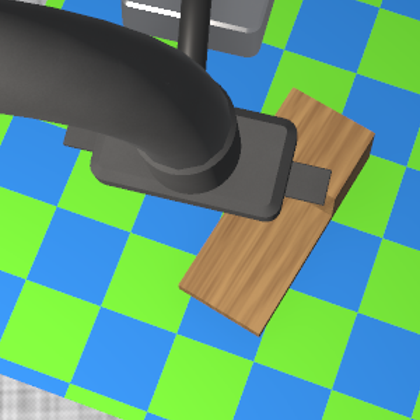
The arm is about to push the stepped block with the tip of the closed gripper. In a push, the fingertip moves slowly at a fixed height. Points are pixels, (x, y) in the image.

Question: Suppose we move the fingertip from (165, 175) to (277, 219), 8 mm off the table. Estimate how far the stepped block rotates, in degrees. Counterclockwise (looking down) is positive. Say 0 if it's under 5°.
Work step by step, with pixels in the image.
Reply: In the image, it goes mostly right.
The center of mass is at (296, 182). Projected to the push's height, it's at (295, 187).
The push's line passes below the center of mass.
Pushing right, below the center of mass, turns it counterclockwise.
Answer: 35
